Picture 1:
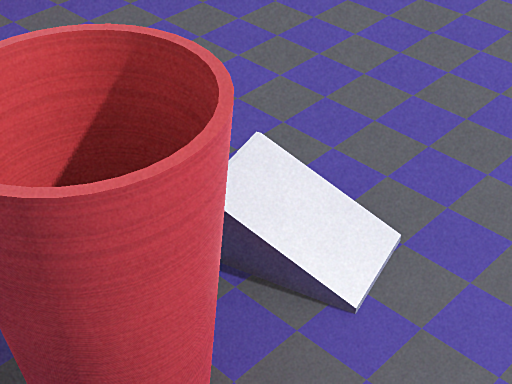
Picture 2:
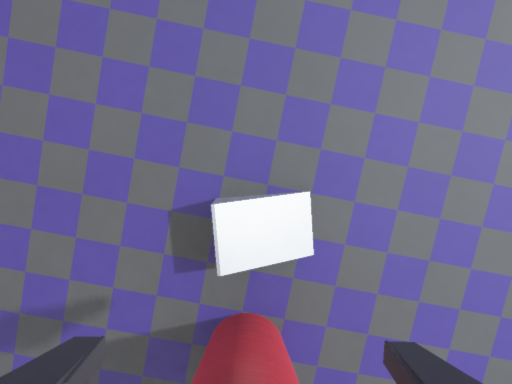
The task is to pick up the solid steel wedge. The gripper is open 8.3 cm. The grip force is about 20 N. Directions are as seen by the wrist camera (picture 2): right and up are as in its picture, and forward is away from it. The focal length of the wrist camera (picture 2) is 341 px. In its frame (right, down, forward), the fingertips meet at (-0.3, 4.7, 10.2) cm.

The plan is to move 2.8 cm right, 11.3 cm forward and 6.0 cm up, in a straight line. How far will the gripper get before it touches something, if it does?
All the way
